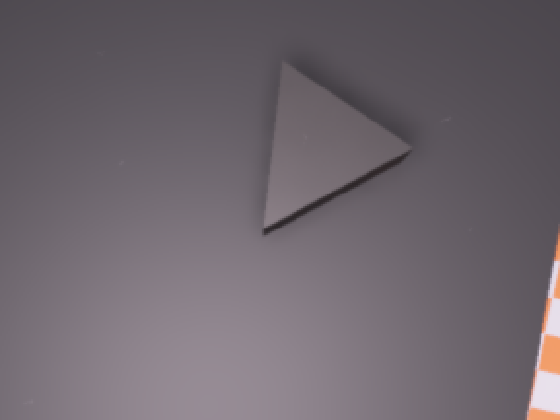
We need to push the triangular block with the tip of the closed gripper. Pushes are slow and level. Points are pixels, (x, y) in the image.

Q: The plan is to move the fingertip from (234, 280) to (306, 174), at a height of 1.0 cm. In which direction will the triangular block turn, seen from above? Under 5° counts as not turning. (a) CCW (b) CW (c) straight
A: c
